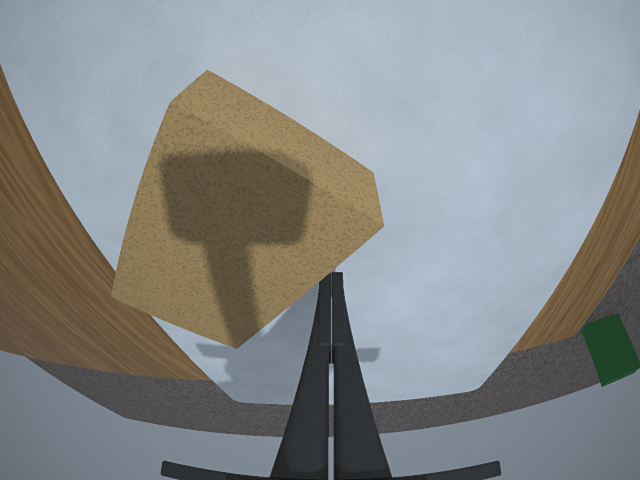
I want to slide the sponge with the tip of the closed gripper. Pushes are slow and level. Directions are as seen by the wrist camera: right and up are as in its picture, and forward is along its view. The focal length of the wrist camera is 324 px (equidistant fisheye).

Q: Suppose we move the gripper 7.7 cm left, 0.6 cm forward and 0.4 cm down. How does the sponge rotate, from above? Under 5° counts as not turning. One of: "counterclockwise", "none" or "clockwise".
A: clockwise
